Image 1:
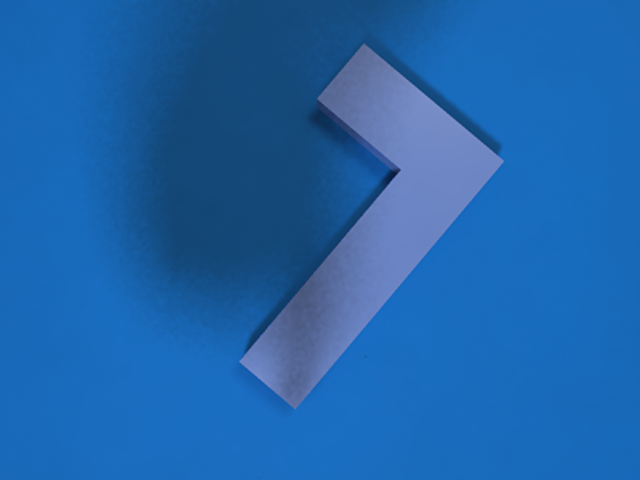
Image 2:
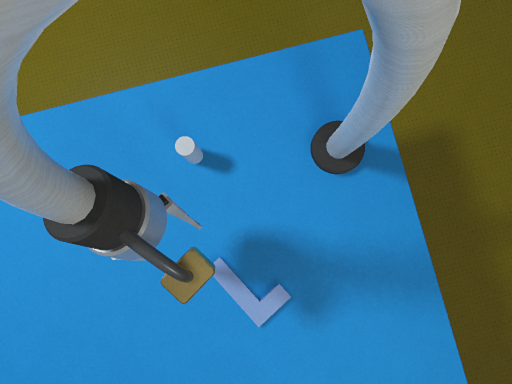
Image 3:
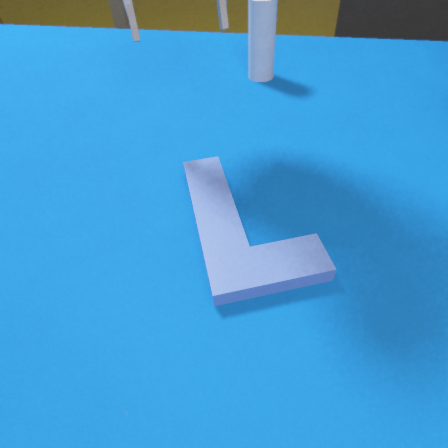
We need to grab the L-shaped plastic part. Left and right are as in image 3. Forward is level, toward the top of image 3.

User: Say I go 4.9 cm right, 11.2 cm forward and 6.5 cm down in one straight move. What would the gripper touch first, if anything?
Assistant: The plastic cylinder
